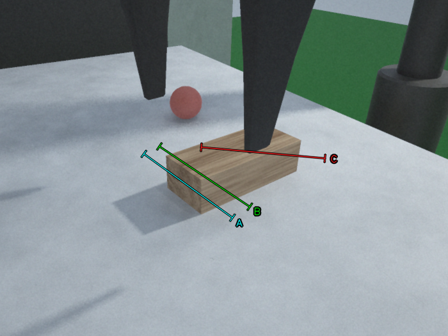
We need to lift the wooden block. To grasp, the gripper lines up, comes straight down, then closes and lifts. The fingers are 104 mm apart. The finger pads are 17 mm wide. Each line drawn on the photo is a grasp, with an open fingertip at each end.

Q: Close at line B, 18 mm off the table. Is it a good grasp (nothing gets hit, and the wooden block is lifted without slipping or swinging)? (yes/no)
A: yes
